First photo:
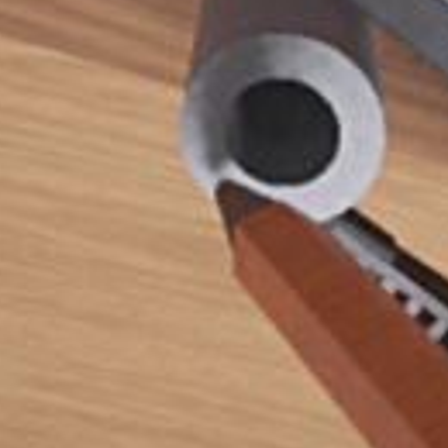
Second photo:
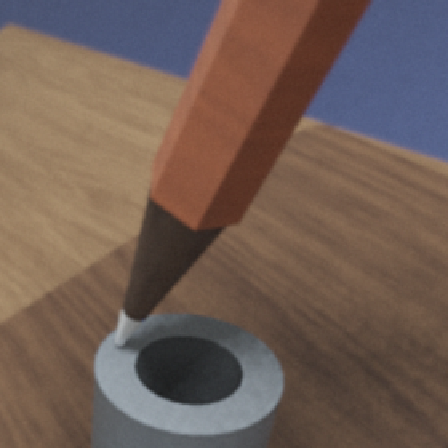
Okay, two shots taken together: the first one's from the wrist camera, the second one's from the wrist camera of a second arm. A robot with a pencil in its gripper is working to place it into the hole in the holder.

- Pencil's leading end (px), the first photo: (212, 175)
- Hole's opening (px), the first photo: (282, 134)
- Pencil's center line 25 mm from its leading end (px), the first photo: (280, 251)
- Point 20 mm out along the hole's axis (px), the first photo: (278, 208)
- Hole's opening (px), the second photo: (188, 368)
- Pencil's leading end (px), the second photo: (119, 342)
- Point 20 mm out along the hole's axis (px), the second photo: (212, 219)
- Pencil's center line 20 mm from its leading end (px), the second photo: (179, 223)
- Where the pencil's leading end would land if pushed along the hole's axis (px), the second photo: (118, 347)
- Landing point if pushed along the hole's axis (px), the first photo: (213, 172)

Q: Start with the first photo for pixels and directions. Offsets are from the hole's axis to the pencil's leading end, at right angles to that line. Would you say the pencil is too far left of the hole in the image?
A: Yes

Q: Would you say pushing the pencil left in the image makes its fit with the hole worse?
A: Yes

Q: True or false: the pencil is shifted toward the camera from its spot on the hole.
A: False

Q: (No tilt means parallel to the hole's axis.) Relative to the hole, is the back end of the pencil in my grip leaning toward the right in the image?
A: Yes

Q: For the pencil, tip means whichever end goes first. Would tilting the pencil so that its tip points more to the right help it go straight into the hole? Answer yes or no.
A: yes

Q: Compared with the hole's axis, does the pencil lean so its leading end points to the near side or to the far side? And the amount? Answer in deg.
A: 7° to the far side
